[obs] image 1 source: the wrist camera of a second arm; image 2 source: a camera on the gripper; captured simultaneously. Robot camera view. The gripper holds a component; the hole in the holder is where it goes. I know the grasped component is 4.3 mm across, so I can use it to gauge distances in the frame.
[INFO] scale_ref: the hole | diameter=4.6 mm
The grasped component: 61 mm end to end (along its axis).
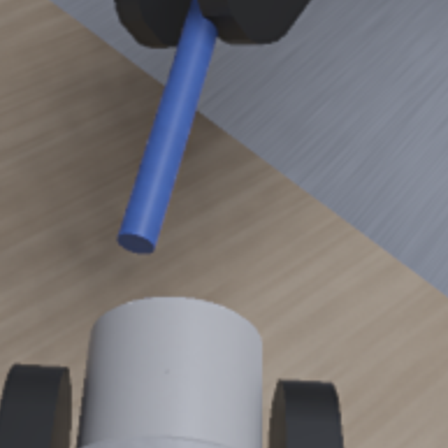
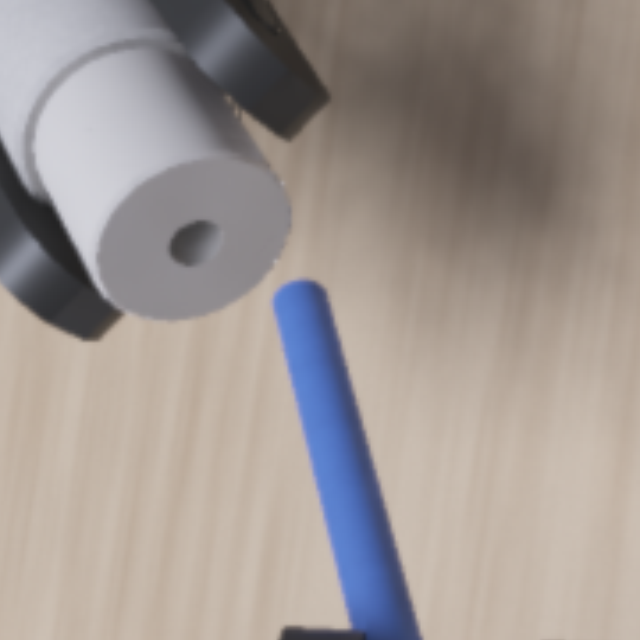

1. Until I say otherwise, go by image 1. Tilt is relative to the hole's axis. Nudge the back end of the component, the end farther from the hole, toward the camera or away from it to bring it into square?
Away from it

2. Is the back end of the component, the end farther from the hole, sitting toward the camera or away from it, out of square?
Toward the camera

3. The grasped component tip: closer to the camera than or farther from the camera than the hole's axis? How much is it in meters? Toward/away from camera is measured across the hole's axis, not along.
0.0004 m farther

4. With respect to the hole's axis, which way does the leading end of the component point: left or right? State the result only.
left

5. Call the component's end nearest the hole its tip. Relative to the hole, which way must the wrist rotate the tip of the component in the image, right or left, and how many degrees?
Right, 10.5 degrees

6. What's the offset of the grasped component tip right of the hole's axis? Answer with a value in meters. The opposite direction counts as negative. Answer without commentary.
-0.0049

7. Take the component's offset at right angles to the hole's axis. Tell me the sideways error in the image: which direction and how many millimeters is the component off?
Left, 4.9 mm
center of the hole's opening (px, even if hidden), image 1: (175, 342)
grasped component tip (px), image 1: (135, 244)
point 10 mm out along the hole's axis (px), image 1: (180, 260)
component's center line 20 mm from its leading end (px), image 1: (180, 97)
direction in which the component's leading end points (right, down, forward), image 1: [-0.24, 0.89, -0.38]
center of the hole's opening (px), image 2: (195, 243)
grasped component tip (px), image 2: (300, 299)
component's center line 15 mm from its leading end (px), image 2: (339, 452)
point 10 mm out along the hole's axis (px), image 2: (243, 325)
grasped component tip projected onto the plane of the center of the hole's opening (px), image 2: (239, 202)
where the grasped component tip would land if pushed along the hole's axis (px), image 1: (126, 340)

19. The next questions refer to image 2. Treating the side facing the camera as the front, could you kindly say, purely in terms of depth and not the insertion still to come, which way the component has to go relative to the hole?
Toward the back

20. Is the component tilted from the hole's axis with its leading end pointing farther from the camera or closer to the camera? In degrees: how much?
3.8° farther

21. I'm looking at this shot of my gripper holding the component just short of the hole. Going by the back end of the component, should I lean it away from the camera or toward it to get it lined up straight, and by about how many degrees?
Away from the camera, 3.8°
